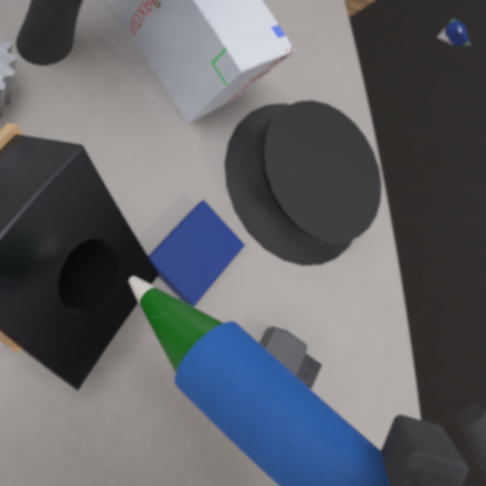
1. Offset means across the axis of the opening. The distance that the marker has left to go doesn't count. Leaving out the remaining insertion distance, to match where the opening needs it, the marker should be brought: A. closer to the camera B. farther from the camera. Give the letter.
B
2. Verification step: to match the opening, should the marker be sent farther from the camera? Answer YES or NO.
YES
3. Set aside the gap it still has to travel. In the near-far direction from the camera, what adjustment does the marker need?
Move it farther from the camera.
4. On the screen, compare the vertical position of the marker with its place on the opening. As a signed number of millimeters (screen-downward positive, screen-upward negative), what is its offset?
-4 mm
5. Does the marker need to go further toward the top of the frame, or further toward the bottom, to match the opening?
Further toward the bottom
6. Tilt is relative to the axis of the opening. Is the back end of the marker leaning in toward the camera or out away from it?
away
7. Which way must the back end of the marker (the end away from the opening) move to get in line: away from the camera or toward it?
Toward it
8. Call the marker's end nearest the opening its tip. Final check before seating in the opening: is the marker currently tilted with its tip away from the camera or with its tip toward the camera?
It is tilted with its tip 6° toward the camera.
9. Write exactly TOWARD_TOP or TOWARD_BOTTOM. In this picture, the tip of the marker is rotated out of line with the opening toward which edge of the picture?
TOWARD_TOP
